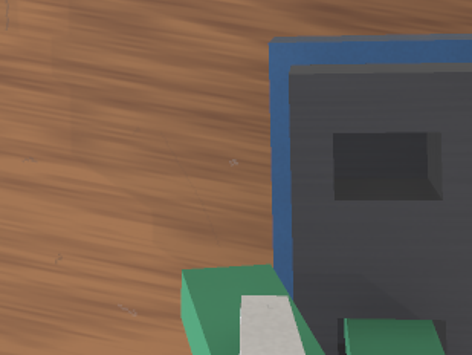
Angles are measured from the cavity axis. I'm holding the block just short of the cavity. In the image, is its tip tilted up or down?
Up
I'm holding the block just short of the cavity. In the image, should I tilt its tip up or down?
Down
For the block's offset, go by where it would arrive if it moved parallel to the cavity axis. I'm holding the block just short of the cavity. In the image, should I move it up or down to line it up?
up
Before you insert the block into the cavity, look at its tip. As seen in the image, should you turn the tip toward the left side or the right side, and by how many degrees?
The right side, 16 degrees
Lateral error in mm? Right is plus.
-25.7 mm
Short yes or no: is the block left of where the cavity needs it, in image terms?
Yes
